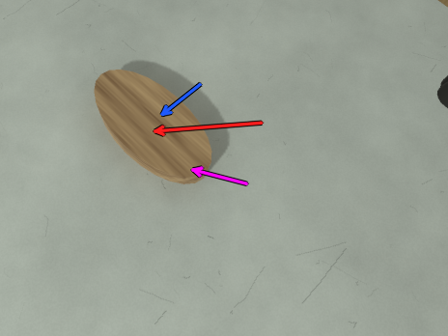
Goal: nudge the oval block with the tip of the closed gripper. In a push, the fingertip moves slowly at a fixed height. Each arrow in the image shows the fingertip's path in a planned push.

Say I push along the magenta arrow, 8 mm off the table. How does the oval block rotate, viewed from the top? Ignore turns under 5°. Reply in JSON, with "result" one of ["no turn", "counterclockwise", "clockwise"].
{"result": "clockwise"}
